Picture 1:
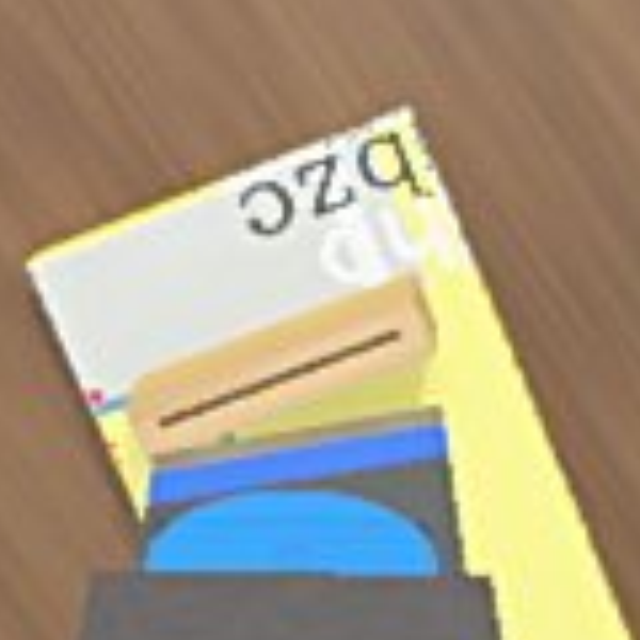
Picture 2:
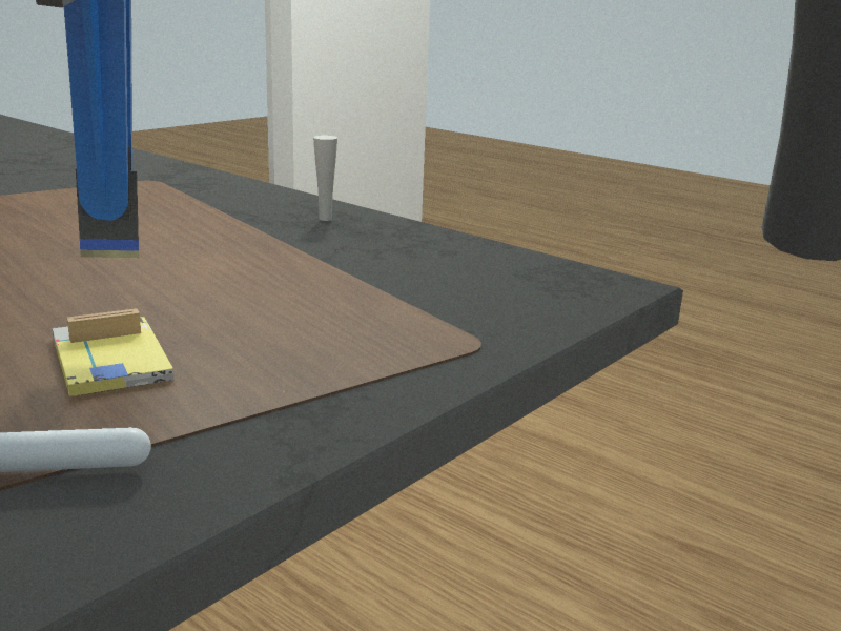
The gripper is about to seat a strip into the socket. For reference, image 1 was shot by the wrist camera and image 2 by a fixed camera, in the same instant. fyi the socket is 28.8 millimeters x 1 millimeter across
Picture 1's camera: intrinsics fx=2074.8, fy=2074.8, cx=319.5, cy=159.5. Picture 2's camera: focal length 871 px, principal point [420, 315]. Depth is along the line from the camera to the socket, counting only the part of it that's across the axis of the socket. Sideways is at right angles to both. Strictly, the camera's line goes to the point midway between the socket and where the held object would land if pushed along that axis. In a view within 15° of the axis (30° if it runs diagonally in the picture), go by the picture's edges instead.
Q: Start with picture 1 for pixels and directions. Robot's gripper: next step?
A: Swing the strip's tail end 7° left and 6° to the near side, pivoting on its tip. Roll it 12° counterclockwise, as seen from its tail end. Shift the strip 3.4 mm left and 5.7 mm to the far side. Then push it straight in.
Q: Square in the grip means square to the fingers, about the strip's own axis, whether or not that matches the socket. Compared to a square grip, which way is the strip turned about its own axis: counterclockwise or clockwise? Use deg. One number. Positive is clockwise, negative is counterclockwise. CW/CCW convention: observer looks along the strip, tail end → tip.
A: -11
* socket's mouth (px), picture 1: [277, 381]
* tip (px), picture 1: [297, 431]
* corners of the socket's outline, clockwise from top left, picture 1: [158, 421], [395, 331], [398, 340], [162, 430]
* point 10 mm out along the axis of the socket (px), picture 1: [268, 410]
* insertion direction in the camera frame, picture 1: [0.07, -0.20, 0.98]
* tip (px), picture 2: [110, 257]
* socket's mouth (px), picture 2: [103, 315]
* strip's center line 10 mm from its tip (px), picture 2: [109, 239]
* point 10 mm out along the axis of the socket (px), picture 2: [101, 296]
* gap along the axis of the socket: 29.9 mm
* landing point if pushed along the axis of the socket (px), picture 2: [115, 311]
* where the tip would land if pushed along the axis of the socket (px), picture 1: [320, 342]
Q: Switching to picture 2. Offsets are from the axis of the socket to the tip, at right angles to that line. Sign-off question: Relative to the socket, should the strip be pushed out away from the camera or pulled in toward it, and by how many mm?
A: In toward the camera, 3.1 mm
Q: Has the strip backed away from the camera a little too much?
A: Yes
